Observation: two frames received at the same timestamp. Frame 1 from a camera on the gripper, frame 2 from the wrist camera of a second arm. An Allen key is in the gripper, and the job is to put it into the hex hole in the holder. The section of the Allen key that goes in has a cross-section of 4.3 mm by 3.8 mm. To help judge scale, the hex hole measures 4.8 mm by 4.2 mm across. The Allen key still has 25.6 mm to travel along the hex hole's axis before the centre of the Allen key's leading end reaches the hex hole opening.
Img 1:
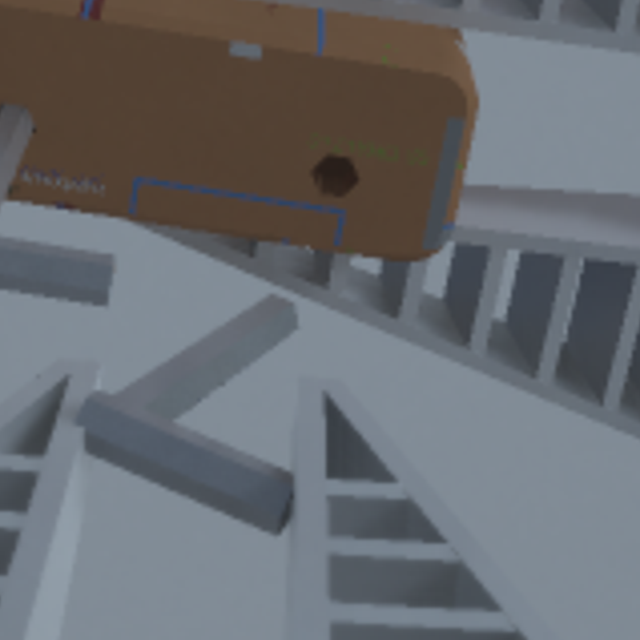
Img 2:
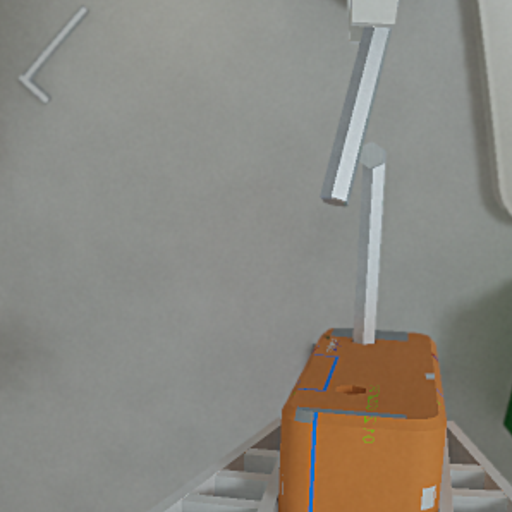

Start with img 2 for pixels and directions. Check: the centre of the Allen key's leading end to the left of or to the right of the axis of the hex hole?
left
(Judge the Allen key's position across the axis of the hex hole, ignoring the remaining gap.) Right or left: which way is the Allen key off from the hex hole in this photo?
It's off to the left.
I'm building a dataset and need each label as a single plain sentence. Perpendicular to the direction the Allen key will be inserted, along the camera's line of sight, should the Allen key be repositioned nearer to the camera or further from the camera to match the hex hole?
It should be repositioned nearer to the camera.
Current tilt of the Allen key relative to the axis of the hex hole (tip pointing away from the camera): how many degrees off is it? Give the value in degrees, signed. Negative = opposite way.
-17
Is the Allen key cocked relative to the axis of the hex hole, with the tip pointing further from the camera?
no
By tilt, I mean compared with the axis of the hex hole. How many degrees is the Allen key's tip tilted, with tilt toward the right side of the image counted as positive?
-11°
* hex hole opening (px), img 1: [335, 176]
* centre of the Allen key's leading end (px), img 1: [277, 317]
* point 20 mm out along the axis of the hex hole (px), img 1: [337, 256]
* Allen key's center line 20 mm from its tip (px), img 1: [200, 370]
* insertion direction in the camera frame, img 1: [0.07, -0.29, 0.95]
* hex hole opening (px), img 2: [350, 389]
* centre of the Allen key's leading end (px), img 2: [333, 202]
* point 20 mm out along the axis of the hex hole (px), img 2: [359, 246]
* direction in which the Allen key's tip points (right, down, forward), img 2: [-0.24, 0.96, -0.15]
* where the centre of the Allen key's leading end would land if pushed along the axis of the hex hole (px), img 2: [324, 379]
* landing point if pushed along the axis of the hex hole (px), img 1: [282, 208]
